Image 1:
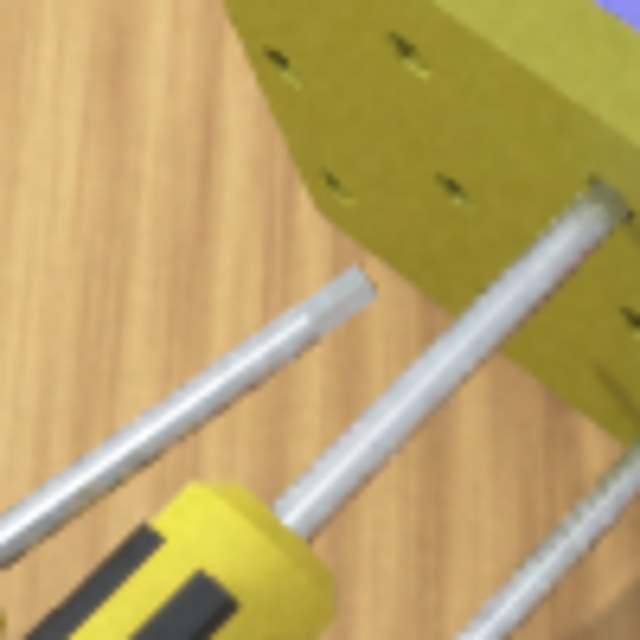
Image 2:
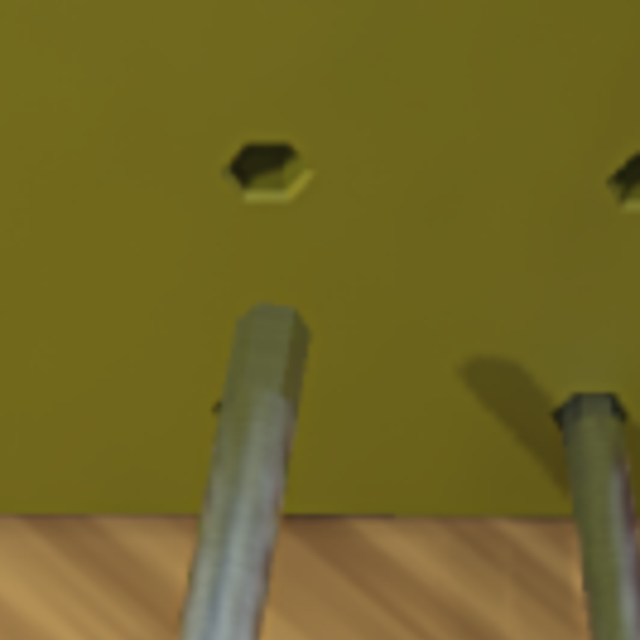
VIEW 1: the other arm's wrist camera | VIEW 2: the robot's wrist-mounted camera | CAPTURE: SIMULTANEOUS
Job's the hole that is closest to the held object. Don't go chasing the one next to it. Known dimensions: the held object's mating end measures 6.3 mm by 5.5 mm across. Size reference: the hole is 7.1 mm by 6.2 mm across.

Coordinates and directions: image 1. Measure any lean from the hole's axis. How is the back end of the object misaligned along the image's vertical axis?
Tilted up
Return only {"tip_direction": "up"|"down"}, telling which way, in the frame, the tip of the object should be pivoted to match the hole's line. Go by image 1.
{"tip_direction": "up"}
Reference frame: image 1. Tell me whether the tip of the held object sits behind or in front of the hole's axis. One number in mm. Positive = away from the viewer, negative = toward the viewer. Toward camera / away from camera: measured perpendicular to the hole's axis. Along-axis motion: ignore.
0
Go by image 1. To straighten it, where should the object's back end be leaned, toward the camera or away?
It should be leaned toward the camera.
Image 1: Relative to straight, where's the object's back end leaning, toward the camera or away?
It's leaning away from the camera.
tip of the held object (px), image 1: (367, 279)
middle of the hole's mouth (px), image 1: (455, 193)
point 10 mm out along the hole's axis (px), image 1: (405, 241)
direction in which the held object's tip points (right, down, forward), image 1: [0.76, -0.57, 0.31]
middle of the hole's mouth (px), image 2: (267, 172)
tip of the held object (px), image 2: (274, 323)
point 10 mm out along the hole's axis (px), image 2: (271, 255)
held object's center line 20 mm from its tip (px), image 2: (241, 512)
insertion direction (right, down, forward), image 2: [0.01, -0.86, 0.51]
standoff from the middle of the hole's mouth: 18 mm
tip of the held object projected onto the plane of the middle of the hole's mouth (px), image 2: (267, 174)
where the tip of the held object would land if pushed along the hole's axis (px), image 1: (455, 193)
